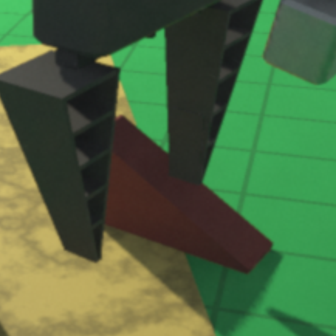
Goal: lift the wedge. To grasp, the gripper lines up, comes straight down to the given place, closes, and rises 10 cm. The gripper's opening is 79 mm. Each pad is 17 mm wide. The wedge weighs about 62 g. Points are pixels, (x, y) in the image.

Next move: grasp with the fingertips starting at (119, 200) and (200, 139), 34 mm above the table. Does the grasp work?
Yes.
